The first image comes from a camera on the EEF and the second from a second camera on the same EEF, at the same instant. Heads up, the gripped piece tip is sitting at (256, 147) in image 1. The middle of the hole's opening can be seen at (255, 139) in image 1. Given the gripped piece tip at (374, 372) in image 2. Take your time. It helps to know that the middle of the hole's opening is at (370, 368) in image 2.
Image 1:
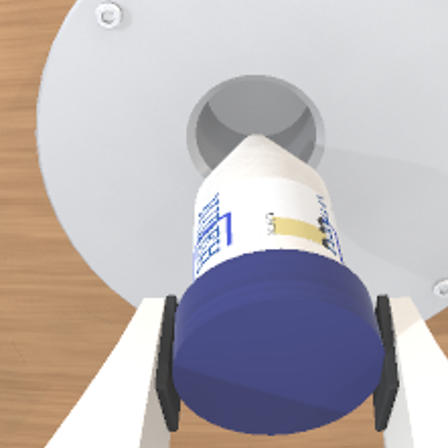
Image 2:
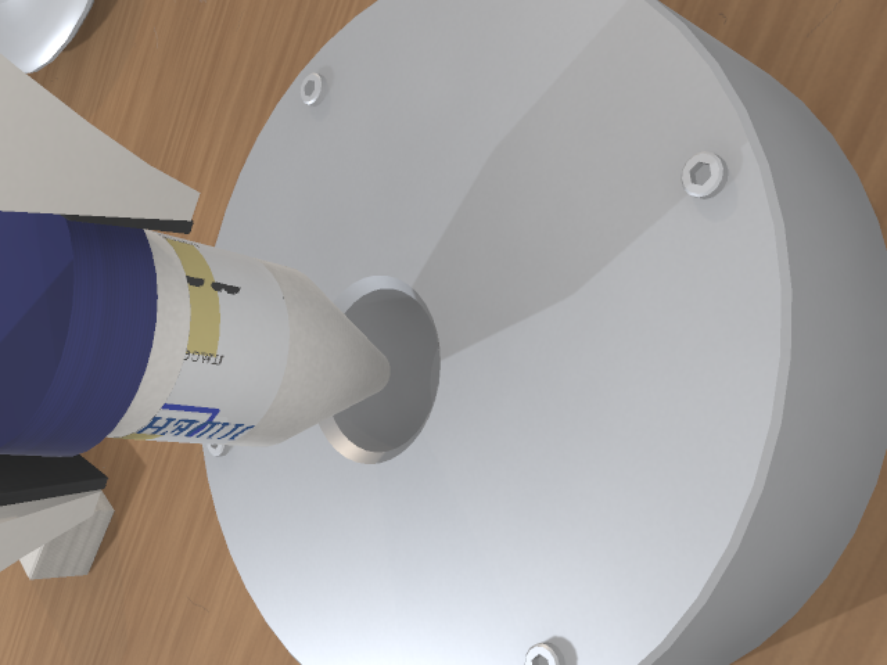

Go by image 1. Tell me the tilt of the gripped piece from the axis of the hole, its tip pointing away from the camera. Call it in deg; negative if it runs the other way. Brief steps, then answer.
If it were straight, the gripped piece would be seen about 28° from end-on
It's seen about 31° from end-on
Its back end leans 31 - 28 = 3° away from the camera, so its tip points toward the camera
=> -3
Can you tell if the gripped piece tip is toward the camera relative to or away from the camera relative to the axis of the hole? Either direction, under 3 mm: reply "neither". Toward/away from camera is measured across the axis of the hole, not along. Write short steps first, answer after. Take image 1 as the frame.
Image 1: tip at (256, 147), hole at (255, 139)
Image 2: tip at (374, 372), hole at (370, 368)
Let g be the gap along the axis, d the offset away from image 1's camera, and s the offset to the right in image 1
s ≈ 0.2 mm
In image 1 it looks 1.7 mm out along the axis: 0.45 g + 0.89 d = 1.7
In image 2 it looks -0.7 mm out along the axis: 0.73 g - 0.62 d - 0.29 s = -0.7
Solving: g = 0.5 mm, d = 1.6 mm
=> neither
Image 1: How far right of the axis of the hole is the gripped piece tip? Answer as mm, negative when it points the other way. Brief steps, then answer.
Tip at (256, 147), hole at (255, 139)
Gap along the axis ≈ 0.5 mm
Pushed straight in, it lands at (256, 146)
Its miss has a component of 0.7 px right
Scale that way ≈ 4.34 px/mm
Offset = 0.7 / 4.34 = 0.2 mm
=> +0.2
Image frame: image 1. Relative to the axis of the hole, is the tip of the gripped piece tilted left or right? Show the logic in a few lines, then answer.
Tip at (256, 147)
50 mm back along its center line: (271, 298)
If it were straight, that would be at (250, 285)
The difference has a component of 22.2 px right
At about 5.9 px/mm, that's 22.2 / 5.9 = 3.8 mm
Its back end leans asin(3.8 / 50) = 4° that way, so its tip points left
=> Left
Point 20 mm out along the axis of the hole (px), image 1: (253, 184)
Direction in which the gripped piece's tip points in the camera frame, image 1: [-0.05, -0.54, 0.84]
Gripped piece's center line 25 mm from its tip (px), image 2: (264, 354)
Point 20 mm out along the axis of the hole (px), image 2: (277, 359)
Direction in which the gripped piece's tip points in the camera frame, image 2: [0.60, 0.14, 0.78]
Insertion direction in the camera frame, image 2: [0.67, 0.10, 0.73]
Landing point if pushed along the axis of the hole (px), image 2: (376, 372)
